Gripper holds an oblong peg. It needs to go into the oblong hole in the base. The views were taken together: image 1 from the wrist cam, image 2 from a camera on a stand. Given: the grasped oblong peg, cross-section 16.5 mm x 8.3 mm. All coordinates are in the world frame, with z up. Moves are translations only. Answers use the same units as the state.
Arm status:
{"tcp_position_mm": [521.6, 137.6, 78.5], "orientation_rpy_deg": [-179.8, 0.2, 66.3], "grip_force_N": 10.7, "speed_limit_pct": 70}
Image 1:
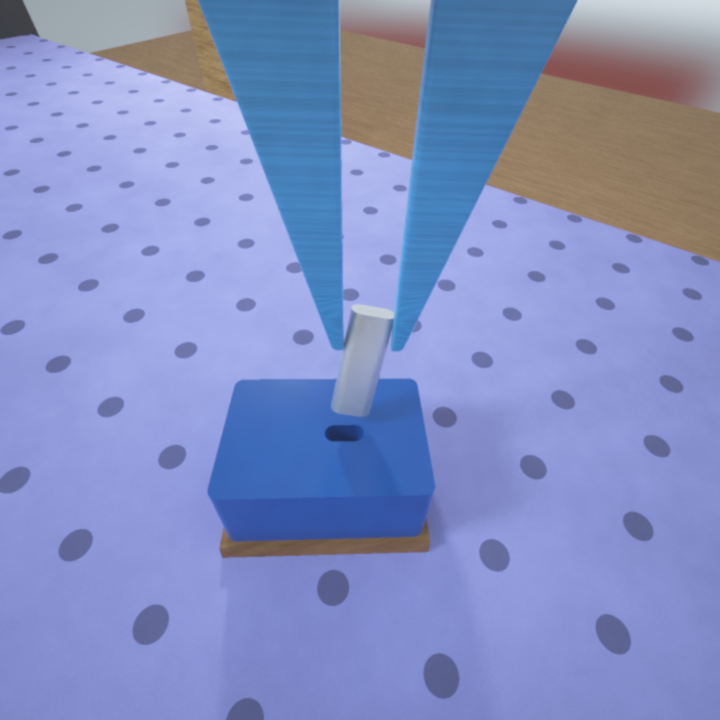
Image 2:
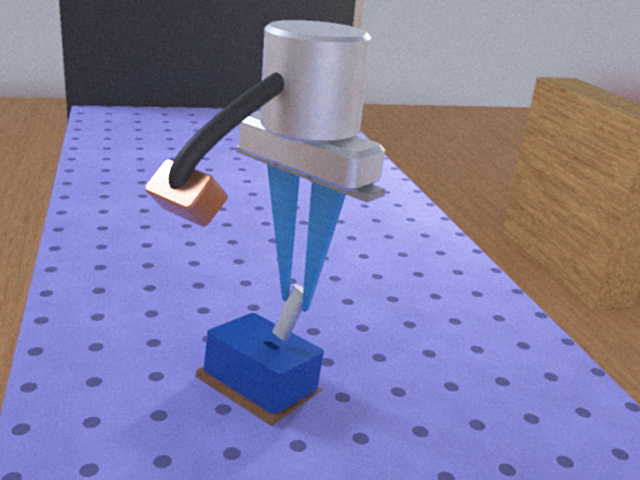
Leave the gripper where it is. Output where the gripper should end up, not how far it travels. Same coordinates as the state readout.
[521.6, 137.6, 78.5]
